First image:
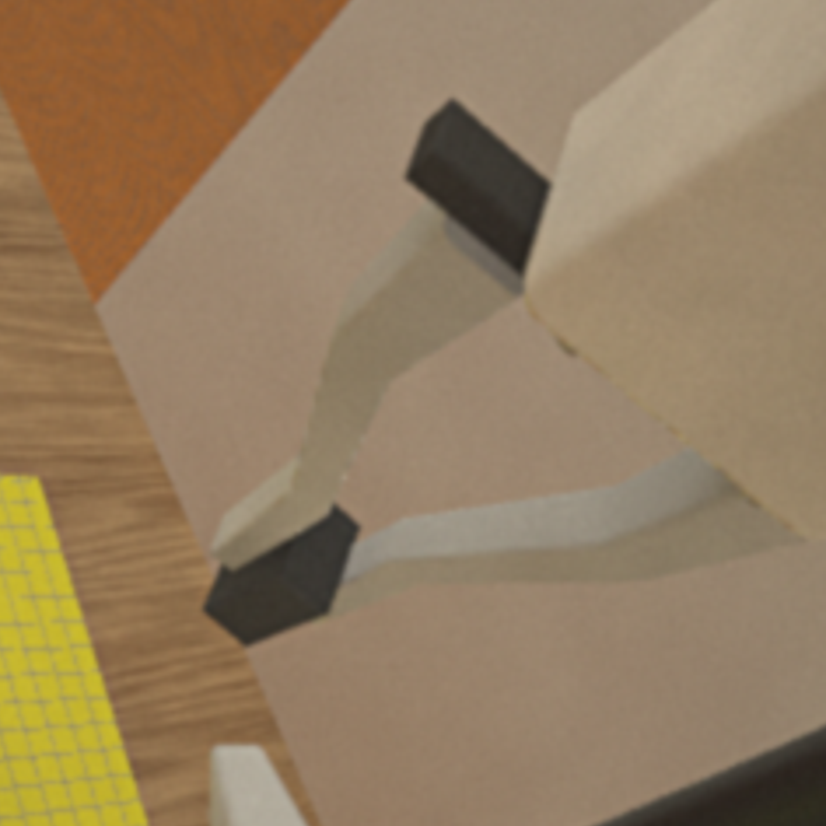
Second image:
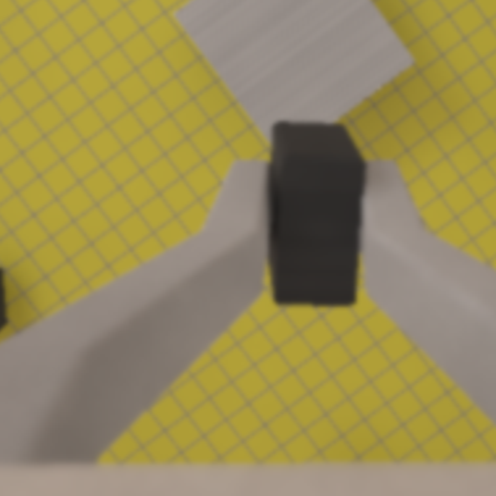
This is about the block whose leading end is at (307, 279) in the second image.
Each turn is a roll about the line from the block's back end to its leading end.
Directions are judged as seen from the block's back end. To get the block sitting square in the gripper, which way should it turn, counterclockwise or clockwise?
clockwise

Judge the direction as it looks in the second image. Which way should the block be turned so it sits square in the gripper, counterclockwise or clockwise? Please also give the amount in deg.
clockwise, 6°

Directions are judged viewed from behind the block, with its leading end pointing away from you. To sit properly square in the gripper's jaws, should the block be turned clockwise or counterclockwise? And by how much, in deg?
clockwise, 6°
